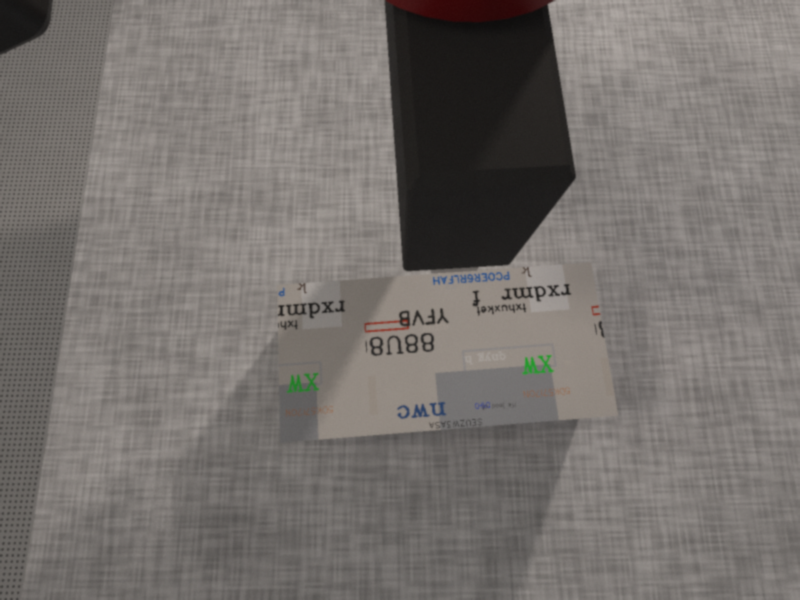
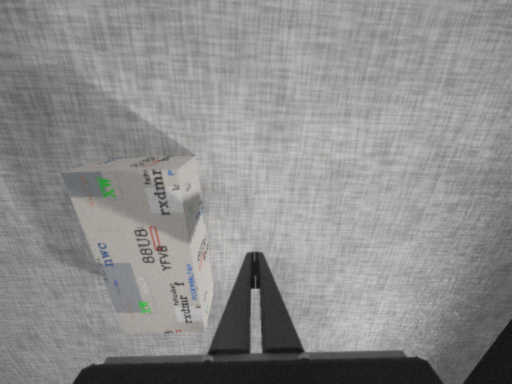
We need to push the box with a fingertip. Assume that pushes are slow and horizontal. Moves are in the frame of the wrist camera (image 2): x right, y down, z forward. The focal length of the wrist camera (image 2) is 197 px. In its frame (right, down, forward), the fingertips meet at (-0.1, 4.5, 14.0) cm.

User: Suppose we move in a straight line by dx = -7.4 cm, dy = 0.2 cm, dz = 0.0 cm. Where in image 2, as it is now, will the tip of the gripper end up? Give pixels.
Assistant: (150, 258)

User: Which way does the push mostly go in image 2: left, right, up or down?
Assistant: left

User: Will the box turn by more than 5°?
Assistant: No
